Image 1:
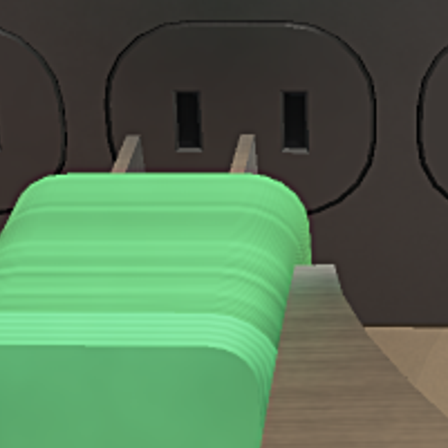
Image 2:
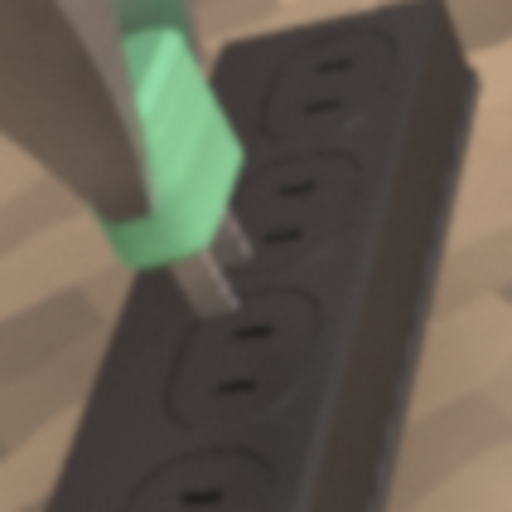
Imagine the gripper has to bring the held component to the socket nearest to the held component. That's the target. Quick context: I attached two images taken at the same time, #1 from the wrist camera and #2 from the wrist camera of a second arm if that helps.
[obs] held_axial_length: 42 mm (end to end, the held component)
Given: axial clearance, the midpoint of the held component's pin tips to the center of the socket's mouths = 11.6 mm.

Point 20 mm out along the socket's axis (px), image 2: (196, 270)
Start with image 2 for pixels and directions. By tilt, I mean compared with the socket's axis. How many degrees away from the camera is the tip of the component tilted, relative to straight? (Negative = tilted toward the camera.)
-5°
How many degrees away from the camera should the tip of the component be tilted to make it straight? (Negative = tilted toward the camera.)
5°
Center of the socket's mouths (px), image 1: (240, 122)
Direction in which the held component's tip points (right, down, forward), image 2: [0.47, 0.71, 0.52]
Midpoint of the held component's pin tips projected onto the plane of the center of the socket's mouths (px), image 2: (253, 338)
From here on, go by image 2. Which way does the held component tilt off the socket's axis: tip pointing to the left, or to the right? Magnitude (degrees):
Right, 1 deg
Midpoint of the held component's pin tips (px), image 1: (193, 158)
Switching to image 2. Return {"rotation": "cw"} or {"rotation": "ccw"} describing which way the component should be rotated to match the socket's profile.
{"rotation": "cw"}
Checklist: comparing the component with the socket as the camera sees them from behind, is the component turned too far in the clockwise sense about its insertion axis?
No
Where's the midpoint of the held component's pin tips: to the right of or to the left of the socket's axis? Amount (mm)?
Right, 3 mm
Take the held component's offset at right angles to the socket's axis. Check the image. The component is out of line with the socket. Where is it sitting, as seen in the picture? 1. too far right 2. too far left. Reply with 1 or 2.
1
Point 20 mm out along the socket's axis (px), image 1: (225, 202)
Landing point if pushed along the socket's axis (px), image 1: (204, 113)
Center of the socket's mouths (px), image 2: (242, 357)
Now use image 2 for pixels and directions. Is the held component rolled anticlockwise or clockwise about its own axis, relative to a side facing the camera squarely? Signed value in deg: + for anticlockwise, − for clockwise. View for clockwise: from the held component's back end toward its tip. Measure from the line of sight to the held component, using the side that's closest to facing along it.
-29
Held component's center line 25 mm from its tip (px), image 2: (161, 168)
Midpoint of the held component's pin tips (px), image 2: (227, 288)
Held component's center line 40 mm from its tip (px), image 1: (115, 392)
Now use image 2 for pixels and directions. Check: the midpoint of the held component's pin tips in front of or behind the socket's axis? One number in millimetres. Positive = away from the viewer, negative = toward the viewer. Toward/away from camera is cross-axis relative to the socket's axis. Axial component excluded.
3
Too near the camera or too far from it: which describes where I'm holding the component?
Too far from it.
